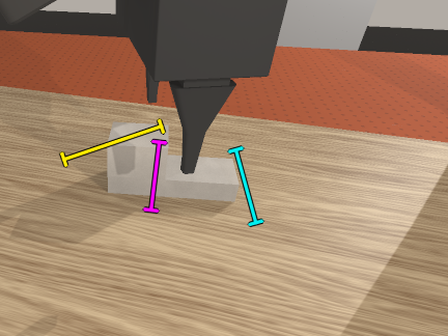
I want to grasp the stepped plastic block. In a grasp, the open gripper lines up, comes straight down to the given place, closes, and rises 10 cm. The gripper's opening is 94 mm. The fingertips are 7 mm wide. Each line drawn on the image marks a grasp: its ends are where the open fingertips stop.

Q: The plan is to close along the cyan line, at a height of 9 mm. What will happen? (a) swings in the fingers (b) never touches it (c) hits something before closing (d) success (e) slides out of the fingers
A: b
